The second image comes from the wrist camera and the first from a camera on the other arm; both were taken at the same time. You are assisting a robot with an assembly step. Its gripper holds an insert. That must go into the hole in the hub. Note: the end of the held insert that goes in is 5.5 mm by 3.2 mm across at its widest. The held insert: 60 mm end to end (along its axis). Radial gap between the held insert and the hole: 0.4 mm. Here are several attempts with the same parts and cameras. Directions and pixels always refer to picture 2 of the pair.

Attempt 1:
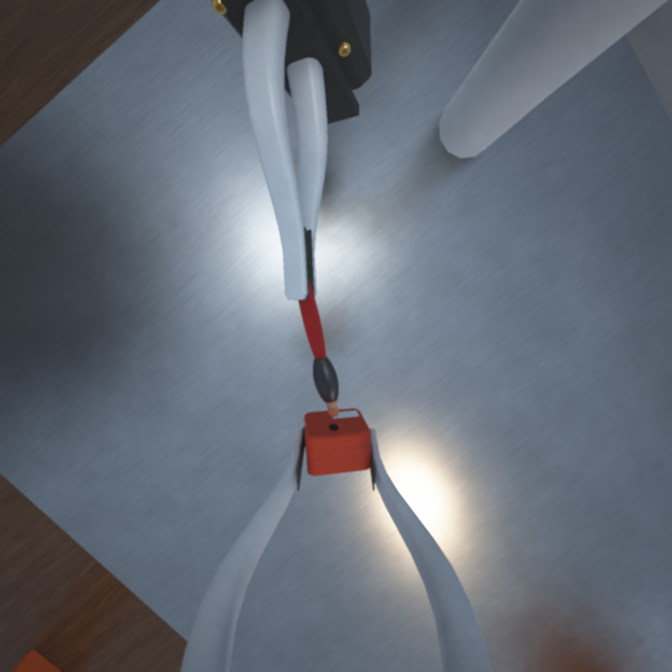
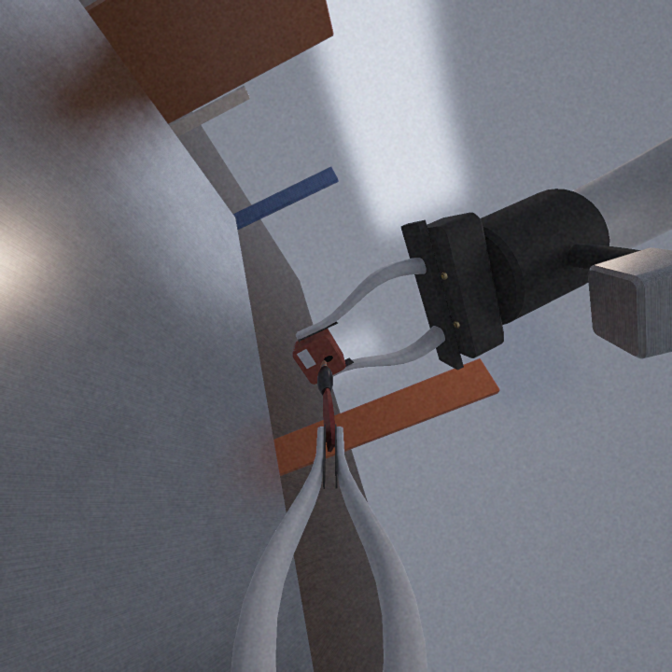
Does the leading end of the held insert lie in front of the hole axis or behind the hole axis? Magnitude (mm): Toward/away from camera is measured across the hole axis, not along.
0.6 mm behind
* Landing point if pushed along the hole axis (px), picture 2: (323, 360)

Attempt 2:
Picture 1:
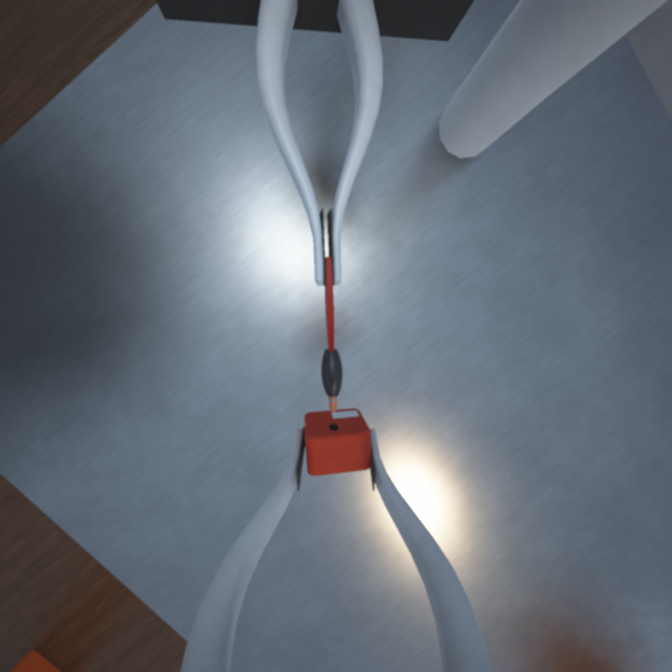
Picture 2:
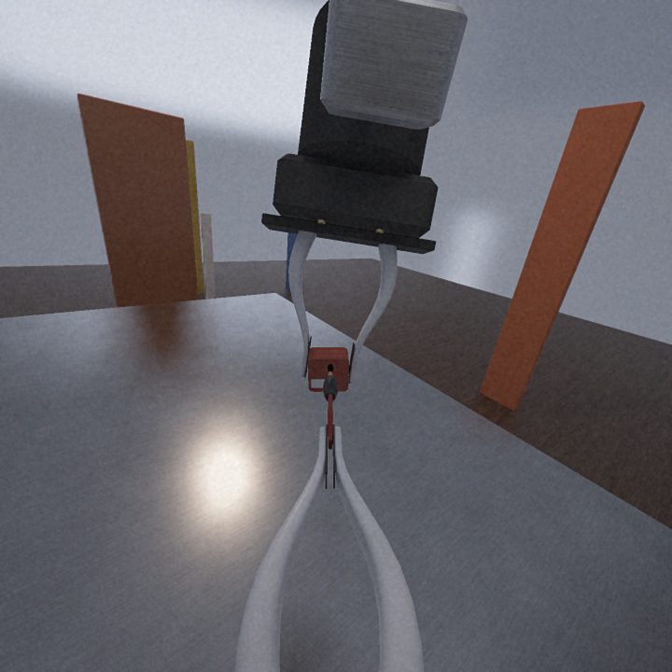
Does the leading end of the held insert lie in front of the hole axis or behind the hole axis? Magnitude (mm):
0.0 mm
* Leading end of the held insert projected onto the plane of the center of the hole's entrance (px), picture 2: (330, 368)

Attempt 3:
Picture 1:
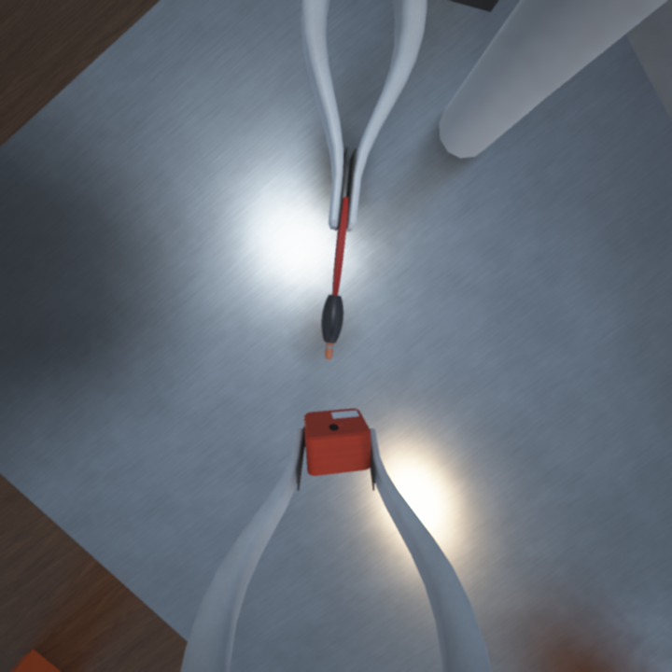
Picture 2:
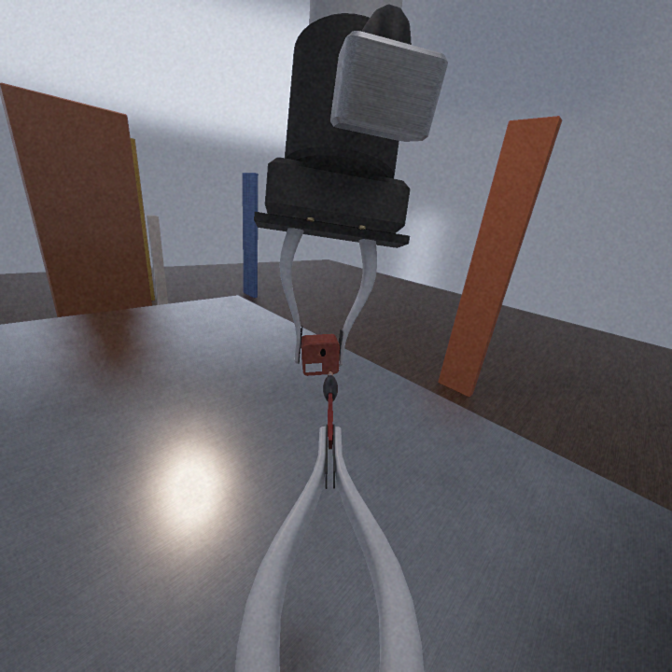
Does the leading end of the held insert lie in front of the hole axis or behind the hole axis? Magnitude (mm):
1.1 mm behind
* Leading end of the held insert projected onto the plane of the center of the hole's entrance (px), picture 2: (324, 353)
